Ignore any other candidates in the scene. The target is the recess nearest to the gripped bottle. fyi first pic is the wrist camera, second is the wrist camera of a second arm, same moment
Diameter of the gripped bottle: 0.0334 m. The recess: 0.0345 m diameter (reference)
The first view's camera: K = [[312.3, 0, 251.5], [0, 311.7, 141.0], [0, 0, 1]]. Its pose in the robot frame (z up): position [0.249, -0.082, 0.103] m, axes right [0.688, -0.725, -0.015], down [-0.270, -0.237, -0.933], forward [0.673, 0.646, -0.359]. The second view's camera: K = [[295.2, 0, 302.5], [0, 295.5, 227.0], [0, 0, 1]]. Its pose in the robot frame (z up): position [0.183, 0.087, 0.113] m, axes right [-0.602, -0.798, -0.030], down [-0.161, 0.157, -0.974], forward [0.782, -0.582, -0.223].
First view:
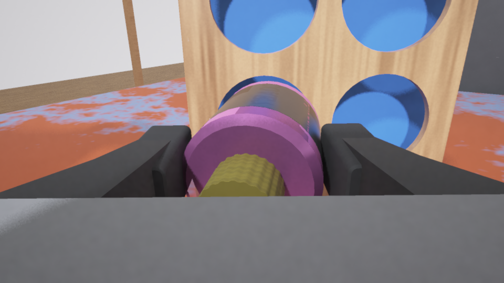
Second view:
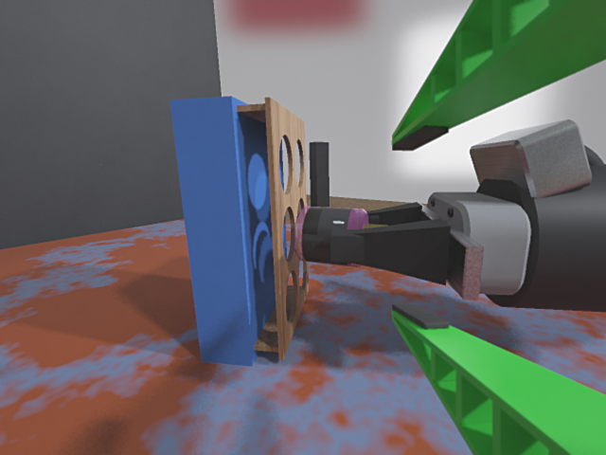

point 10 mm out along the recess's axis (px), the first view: [264, 133]
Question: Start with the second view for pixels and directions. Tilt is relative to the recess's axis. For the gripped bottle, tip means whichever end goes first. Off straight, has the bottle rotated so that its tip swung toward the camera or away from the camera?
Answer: Away from the camera
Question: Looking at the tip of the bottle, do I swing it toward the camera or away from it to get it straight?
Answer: Toward
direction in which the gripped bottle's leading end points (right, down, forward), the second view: [-0.94, -0.07, 0.33]
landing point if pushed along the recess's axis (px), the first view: [268, 122]
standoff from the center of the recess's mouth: 7.5 mm
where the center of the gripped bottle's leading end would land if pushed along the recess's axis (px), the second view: [290, 233]
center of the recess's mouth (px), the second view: [289, 234]
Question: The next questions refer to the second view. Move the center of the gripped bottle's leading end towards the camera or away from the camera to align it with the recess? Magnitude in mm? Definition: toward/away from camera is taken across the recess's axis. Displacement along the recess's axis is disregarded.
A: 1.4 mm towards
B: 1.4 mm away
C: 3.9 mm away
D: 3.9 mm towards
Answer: A
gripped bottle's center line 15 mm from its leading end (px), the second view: [325, 235]
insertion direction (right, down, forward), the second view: [-0.98, -0.01, 0.17]
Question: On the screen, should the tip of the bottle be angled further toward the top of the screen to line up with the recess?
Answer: No
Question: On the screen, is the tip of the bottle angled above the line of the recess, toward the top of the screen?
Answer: Yes
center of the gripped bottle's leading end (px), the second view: [302, 233]
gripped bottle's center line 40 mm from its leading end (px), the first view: [246, 191]
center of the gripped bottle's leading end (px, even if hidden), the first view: [269, 129]
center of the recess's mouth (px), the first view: [264, 123]
